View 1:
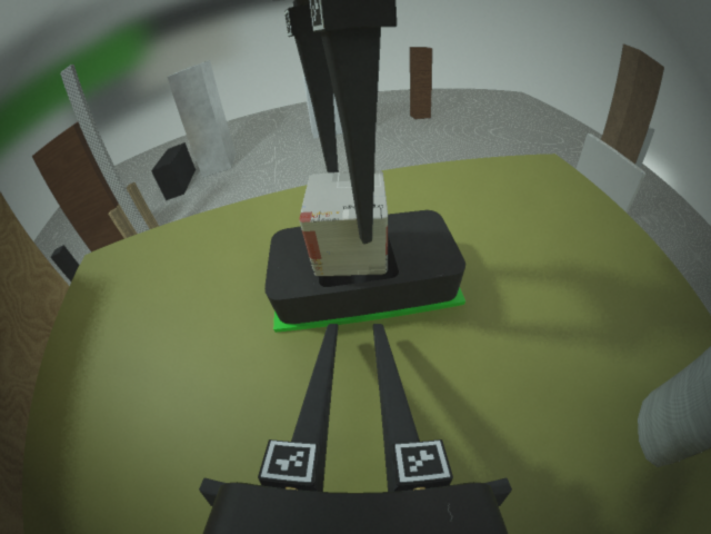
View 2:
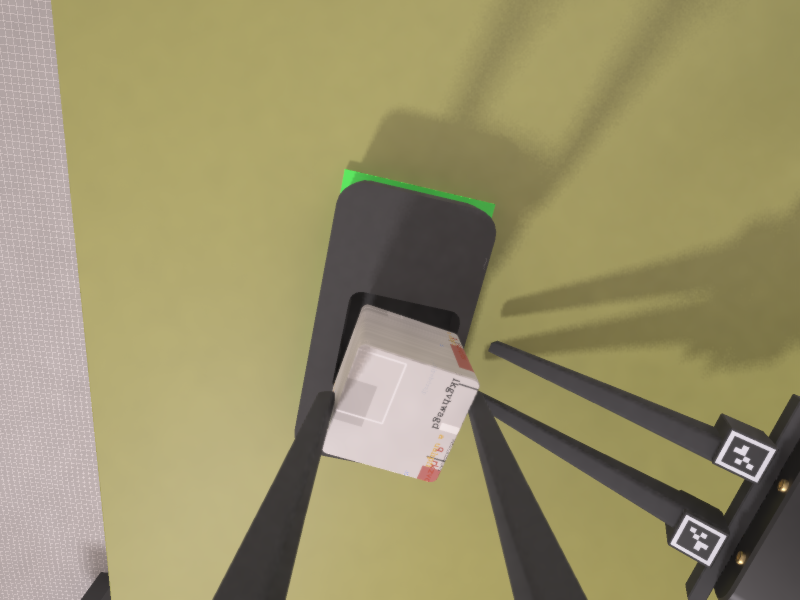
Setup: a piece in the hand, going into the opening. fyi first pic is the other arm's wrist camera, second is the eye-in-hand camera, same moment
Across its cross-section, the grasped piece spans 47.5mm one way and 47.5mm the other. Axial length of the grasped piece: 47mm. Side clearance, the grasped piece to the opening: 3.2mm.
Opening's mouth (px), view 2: (395, 353)
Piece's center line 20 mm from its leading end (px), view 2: (396, 383)
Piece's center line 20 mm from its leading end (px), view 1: (348, 227)
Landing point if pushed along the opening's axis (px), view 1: (351, 254)
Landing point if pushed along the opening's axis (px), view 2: (395, 358)
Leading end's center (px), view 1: (350, 248)
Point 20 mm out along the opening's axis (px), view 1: (352, 232)
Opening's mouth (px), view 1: (355, 253)
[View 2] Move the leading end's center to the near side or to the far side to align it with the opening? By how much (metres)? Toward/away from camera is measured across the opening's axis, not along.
Near side, 0.0026 m
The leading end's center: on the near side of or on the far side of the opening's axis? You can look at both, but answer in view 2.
Far side
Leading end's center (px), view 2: (394, 363)
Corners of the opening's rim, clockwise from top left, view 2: (351, 289), (462, 313), (435, 412), (330, 390)
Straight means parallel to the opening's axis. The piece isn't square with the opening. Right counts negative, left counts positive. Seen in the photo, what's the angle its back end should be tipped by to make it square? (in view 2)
3°
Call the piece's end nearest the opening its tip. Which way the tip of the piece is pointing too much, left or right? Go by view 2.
It points too much to the left.
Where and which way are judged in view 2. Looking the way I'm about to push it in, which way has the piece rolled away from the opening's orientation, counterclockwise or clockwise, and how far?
Clockwise, 8°.
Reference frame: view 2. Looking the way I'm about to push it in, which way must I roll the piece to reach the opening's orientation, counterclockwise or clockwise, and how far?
Counterclockwise, 8°.
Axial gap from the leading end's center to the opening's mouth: 0.0063 m
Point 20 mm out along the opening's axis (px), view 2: (394, 371)
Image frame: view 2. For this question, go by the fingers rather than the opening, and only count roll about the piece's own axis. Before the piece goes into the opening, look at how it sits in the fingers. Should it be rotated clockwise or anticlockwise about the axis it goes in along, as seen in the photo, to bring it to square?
It should be rotated anticlockwise.
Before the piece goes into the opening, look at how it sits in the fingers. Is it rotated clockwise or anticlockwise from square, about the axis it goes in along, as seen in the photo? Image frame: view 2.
It's rotated clockwise from square.
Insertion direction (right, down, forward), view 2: [0.00, -0.29, 0.96]
